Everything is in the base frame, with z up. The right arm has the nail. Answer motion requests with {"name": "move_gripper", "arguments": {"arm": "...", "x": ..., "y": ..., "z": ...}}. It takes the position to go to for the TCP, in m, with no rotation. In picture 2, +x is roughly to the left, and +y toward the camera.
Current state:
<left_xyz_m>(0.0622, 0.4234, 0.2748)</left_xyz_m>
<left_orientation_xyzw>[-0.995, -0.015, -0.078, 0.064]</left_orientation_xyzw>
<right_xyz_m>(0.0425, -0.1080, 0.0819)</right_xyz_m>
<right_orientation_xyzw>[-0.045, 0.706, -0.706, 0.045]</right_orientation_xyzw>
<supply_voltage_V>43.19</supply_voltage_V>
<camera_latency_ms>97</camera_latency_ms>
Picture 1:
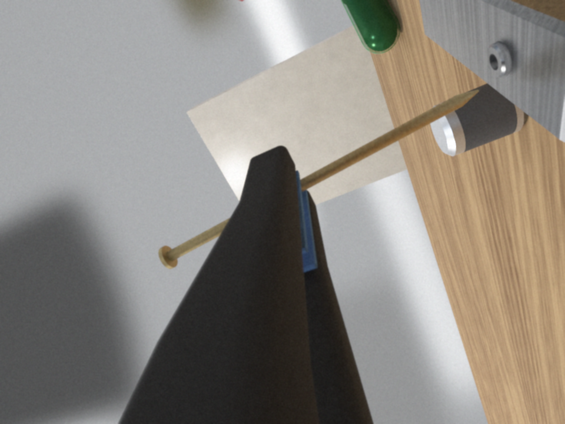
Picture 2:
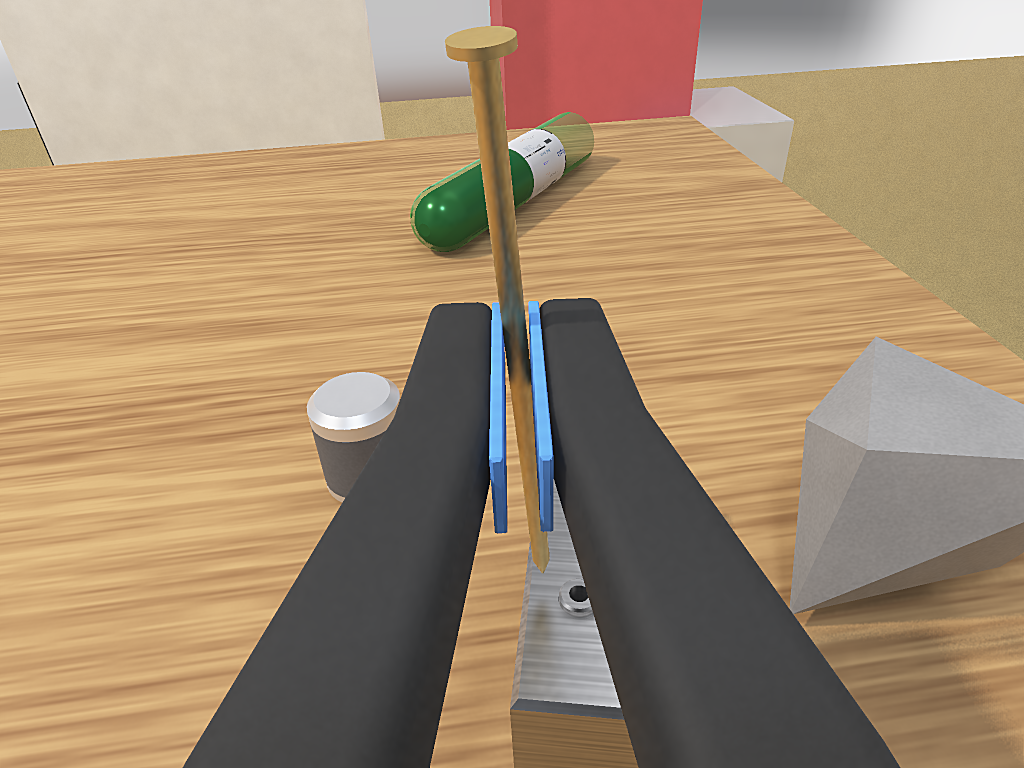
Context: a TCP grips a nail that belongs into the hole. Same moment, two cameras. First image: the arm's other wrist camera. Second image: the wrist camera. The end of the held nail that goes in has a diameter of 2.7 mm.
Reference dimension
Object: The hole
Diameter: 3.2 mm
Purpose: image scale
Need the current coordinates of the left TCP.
(0.0622, 0.4234, 0.2748)
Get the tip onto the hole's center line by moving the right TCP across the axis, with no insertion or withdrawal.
{"name": "move_gripper", "arguments": {"arm": "right", "x": 0.0366, "y": -0.1061, "z": 0.0819}}
